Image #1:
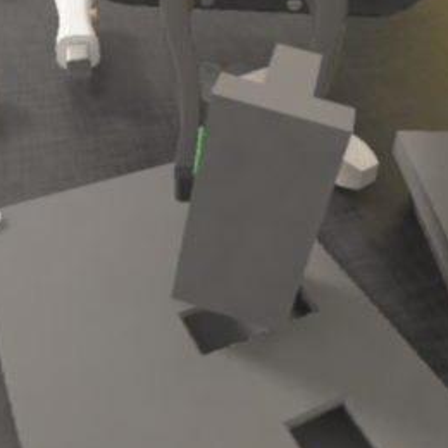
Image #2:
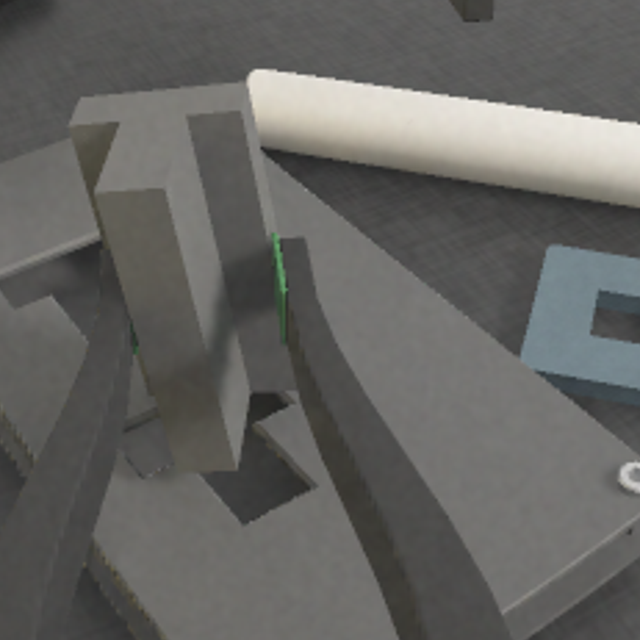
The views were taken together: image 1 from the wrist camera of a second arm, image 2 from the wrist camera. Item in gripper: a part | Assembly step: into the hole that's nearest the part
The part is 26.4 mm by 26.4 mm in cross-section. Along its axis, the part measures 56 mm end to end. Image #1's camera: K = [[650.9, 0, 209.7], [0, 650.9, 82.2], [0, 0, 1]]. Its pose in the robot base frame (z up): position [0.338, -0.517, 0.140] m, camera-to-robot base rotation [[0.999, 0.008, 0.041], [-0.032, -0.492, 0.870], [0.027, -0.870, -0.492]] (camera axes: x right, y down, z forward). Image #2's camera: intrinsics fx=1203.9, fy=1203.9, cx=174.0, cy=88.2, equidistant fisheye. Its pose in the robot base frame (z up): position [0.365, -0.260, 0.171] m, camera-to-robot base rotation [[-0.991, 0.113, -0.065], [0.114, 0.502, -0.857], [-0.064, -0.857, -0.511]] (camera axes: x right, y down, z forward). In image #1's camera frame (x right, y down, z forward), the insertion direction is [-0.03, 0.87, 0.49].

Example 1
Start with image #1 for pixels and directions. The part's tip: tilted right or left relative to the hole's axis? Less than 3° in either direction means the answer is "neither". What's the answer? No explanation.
Left
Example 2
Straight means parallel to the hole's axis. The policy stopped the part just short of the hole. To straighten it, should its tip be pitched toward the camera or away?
Its tip should be pitched toward the camera.
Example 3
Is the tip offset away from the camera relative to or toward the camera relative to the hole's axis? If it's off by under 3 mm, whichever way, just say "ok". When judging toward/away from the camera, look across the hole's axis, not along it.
ok
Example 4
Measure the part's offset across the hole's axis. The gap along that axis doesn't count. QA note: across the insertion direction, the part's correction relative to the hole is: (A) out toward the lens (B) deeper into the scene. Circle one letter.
B
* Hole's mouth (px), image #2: [228, 448]
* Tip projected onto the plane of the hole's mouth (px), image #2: [219, 439]
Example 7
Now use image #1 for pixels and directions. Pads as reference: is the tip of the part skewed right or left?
Left
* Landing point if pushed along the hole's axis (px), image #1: [237, 292]
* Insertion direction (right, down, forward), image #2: [0.06, 0.86, 0.51]
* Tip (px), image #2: [218, 414]
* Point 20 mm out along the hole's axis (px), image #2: [224, 366]
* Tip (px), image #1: [238, 273]
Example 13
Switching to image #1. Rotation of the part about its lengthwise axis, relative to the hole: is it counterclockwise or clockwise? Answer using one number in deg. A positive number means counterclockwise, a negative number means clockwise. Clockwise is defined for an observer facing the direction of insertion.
-40
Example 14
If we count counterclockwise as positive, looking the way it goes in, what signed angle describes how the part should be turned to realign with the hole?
40°
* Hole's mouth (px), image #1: [231, 285]
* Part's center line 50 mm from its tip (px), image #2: [156, 173]
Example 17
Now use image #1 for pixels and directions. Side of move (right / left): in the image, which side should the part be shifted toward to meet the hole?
Left
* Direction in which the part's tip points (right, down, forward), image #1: [-0.16, 0.84, 0.52]
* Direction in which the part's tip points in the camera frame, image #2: [0.20, 0.86, 0.48]
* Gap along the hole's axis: 7 mm
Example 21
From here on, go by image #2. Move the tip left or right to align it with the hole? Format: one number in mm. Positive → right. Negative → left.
1
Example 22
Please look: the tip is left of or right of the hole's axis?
Left
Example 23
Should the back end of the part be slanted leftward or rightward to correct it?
It should be slanted rightward.
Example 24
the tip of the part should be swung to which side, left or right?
left
